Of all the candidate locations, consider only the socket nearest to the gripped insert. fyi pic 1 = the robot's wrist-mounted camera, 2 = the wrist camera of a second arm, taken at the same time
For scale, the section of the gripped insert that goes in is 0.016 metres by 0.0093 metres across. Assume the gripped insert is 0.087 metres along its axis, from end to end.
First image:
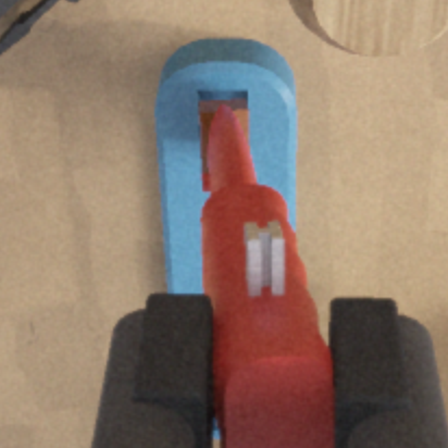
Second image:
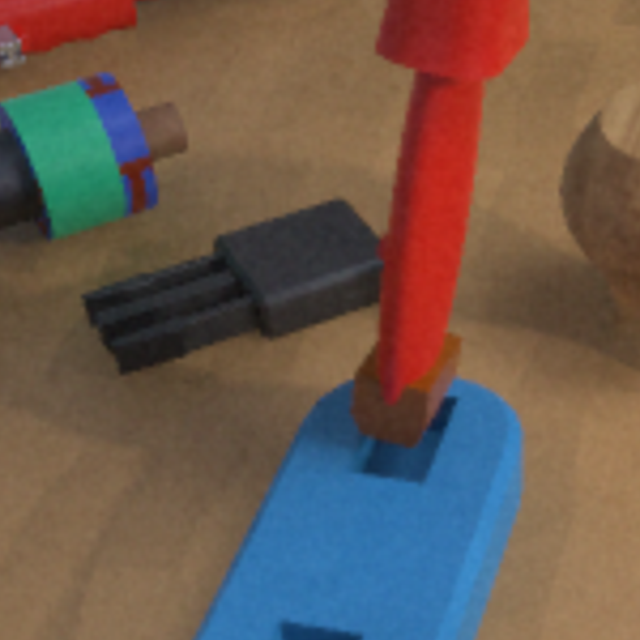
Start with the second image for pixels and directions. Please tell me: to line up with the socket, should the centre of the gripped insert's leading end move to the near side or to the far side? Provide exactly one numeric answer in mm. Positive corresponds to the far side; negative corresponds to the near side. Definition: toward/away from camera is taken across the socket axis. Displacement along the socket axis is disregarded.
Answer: 0
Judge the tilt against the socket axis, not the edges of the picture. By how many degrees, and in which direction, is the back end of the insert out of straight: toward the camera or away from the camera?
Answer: 10°, away from the camera
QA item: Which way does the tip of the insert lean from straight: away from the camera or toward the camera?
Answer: The tip leans 10° toward the camera.
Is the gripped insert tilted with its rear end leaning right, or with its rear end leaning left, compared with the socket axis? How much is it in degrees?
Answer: 11 degrees right
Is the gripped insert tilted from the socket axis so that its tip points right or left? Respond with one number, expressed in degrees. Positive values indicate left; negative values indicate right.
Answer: 11
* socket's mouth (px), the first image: (223, 124)
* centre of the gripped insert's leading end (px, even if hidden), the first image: (221, 129)
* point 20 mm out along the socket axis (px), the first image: (218, 189)
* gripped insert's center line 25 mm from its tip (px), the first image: (232, 187)
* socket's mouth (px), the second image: (403, 433)
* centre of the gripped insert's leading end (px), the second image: (401, 419)
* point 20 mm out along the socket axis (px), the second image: (392, 306)
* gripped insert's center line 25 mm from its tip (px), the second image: (427, 236)
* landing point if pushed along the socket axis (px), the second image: (402, 432)
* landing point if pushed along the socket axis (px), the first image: (222, 123)
